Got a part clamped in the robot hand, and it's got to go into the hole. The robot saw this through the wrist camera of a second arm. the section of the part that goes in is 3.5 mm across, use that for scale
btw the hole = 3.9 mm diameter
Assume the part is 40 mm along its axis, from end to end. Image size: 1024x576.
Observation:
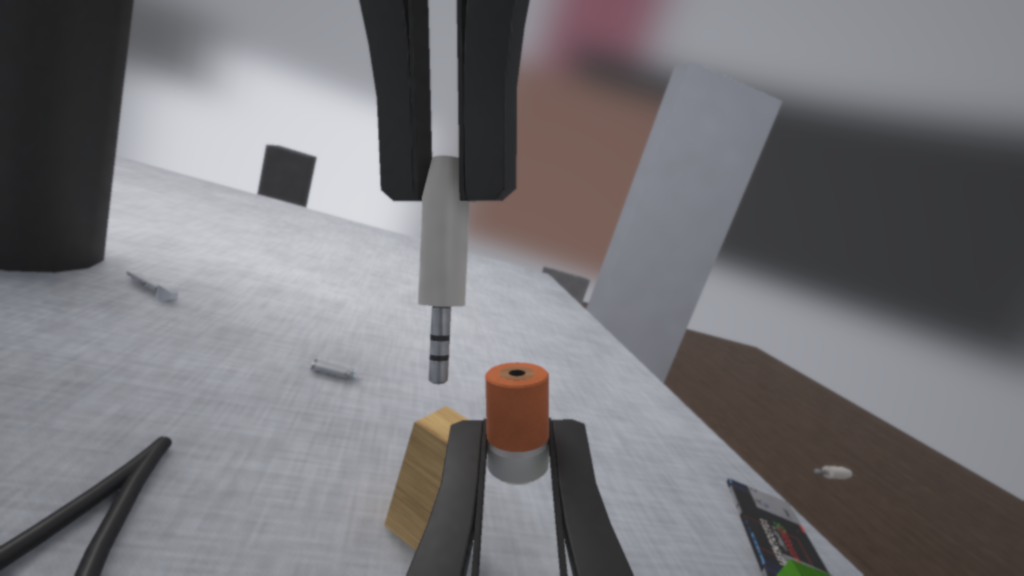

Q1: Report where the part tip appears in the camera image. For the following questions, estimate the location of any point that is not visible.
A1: (438, 382)

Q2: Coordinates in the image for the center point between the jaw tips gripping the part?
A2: (445, 201)

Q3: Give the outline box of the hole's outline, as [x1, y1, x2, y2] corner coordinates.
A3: [508, 369, 525, 376]

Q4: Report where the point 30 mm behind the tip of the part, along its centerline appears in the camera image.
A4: (445, 214)

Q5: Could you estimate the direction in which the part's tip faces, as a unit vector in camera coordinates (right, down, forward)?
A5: [-0.05, 1.00, 0.04]

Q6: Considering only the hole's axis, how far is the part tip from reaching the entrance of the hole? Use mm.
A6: 6.0 mm

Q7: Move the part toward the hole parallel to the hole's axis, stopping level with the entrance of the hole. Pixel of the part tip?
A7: (439, 413)

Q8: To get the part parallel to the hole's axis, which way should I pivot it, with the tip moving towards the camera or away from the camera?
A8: Away

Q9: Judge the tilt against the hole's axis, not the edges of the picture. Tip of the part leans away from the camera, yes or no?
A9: No

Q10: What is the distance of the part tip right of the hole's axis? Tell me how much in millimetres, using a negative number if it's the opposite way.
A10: -15.6

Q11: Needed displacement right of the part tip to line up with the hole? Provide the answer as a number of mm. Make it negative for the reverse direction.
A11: +15.6

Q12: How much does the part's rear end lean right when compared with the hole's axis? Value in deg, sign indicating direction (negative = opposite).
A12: +4

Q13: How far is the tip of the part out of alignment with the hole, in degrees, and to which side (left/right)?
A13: 4 degrees, left

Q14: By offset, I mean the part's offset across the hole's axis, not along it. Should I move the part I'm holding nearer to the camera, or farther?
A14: I should move it farther.

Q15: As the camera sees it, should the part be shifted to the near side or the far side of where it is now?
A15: the far side
